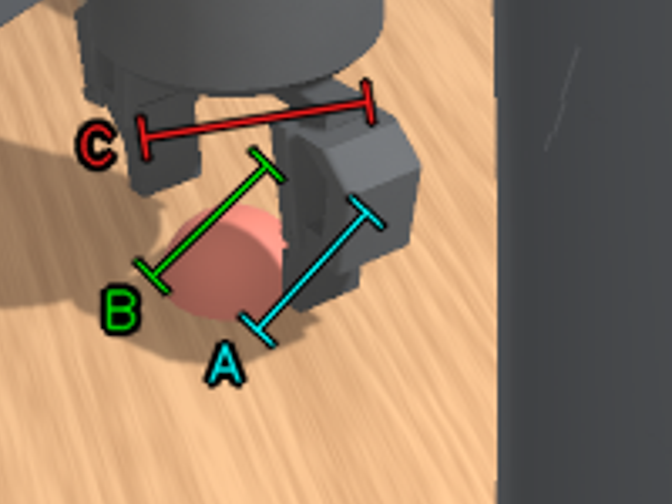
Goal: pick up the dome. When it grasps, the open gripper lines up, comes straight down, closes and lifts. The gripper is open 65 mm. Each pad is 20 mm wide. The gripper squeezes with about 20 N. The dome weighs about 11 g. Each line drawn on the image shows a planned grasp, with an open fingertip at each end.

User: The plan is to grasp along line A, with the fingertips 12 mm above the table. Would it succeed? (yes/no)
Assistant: no
